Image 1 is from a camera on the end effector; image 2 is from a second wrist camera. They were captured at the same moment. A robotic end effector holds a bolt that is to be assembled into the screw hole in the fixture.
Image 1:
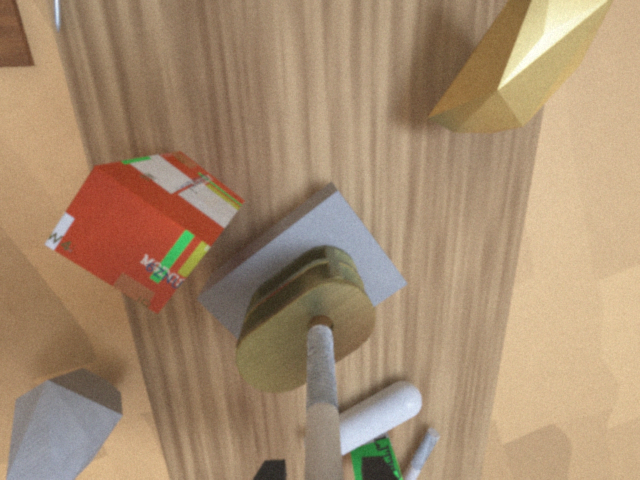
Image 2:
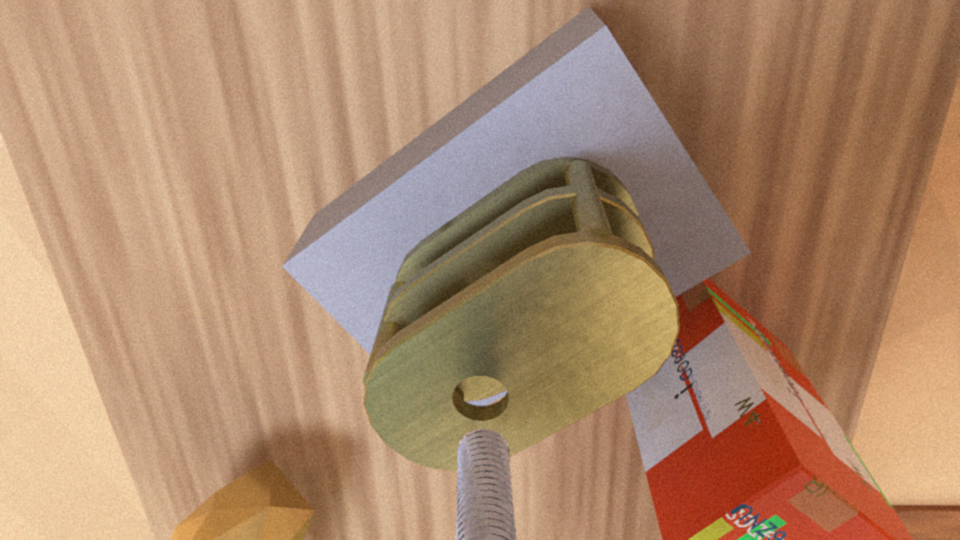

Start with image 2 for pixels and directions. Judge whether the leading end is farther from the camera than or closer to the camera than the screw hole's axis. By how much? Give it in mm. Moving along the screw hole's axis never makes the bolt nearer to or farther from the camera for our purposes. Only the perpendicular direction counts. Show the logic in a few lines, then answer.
Image 2: leading end at x=483, y=448, screw hole at x=480, y=398
Image 1: leading end at x=320, y=334, screw hole at x=320, y=326
Let g be the gap along the axis, d the offset away from image 2's camera, and s the offset to the right in image 2
s ≈ 0.8 mm
In image 2 it looks 7.5 mm out along the axis: 0.63 g + 0.78 d = 7.5
In image 1 it looks 2.4 mm out along the axis: 0.55 g - 0.83 d - 0.11 s = 2.4
Solving: g = 8.6 mm, d = 2.7 mm
Final answer: farther, 2.7 mm
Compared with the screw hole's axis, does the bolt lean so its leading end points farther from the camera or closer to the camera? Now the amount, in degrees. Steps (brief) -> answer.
If it were straight, the bolt would be seen about 43° from end-on
It's seen about 38° from end-on
Its rear end leans 43 - 38 = 5° closer to the camera, so its leading end points farther from the camera
Final answer: farther, 5°
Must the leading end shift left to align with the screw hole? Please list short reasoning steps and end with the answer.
Leading end at x=483, y=448, screw hole at x=480, y=398
Gap along the axis ≈ 8.6 mm
Pushed straight in, it lands at x=484, y=411
Its miss has a component of 4.9 px right
Scale that way ≈ 6.1 px/mm
Offset = 4.9 / 6.1 = 0.8 mm
Final answer: yes
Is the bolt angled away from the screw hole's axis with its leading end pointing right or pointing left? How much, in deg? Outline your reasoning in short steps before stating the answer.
Leading end at x=483, y=448
10 mm back along its center line: x=484, y=494
If it were straight, that would be at x=481, y=498
The difference has a component of 3.0 px right
At about 7.13 px/mm, that's 3.0 / 7.13 = 0.4 mm
Its rear end leans asin(0.4 / 10) = 2° that way, so its leading end points left
Final answer: left, 2°
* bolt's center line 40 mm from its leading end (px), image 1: x=323, y=461
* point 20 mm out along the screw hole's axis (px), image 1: x=324, y=365
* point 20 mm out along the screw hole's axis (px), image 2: x=476, y=492
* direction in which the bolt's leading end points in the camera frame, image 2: [-0.01, -0.40, 0.92]
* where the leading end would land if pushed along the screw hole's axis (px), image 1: x=318, y=319
